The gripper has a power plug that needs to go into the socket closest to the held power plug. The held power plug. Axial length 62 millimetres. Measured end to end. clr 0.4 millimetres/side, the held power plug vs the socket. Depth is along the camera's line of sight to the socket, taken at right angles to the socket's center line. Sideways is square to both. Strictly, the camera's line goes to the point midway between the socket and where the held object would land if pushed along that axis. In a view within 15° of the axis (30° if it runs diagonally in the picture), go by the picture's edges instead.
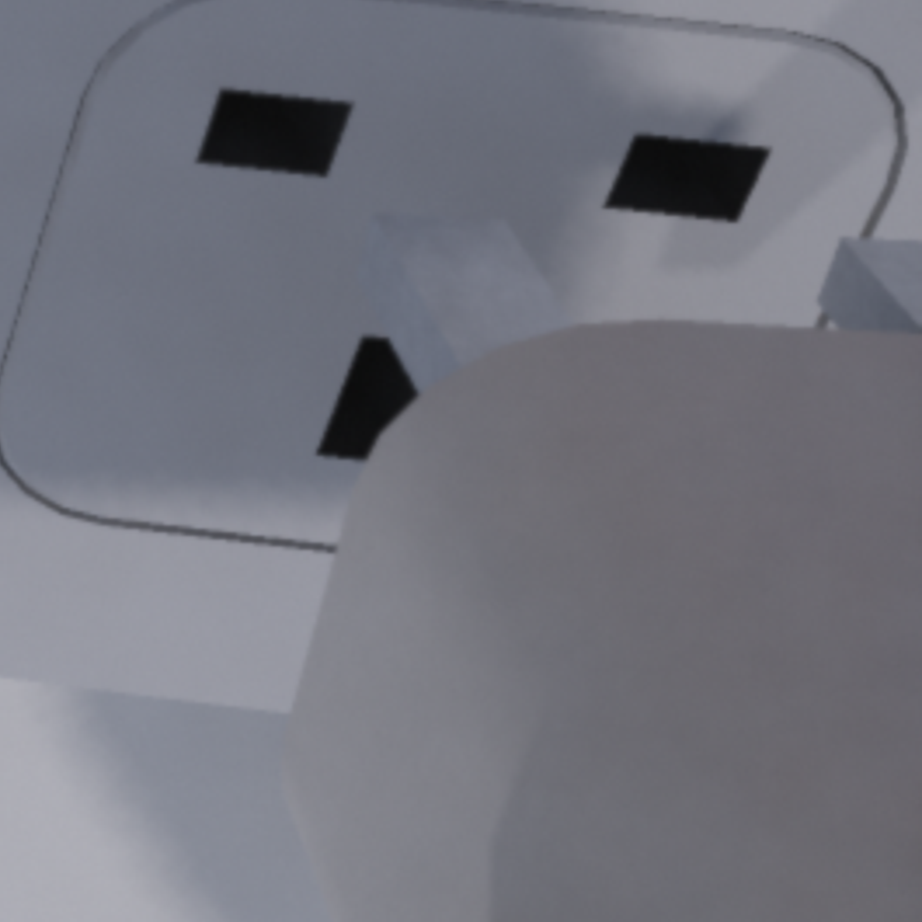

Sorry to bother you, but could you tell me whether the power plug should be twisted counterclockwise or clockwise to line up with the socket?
Clockwise
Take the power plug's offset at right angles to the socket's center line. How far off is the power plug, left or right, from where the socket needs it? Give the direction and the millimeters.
5 mm right
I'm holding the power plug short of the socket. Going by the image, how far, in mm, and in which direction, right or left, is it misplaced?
5 mm, right
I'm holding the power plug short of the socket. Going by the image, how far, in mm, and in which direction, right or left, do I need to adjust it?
5 mm, left
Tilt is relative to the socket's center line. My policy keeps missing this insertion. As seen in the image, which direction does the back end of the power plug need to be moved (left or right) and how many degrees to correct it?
Right, 2.1 degrees
